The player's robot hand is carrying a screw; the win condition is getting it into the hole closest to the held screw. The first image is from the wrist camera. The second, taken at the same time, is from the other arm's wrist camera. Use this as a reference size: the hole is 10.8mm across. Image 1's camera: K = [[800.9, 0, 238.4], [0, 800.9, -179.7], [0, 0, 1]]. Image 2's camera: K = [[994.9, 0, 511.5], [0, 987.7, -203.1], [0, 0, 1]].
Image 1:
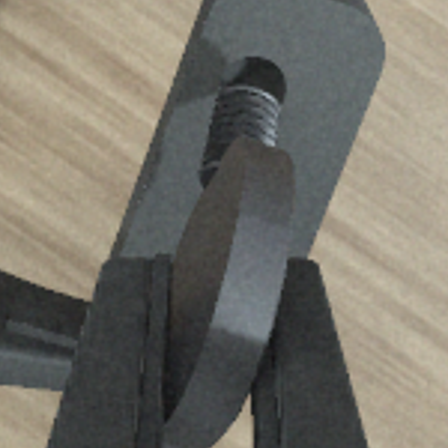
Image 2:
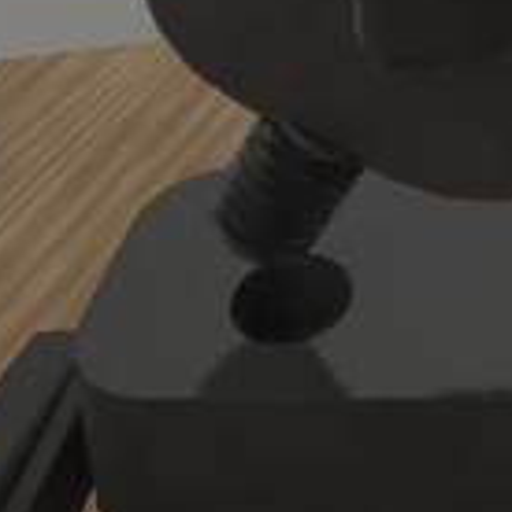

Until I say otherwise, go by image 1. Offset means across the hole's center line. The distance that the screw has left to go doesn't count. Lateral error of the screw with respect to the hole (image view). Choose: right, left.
Left
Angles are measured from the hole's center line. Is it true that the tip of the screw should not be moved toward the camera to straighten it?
Yes
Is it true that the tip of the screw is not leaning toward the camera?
No
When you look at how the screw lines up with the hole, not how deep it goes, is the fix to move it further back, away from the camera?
Yes
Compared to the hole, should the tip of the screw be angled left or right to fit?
Left.
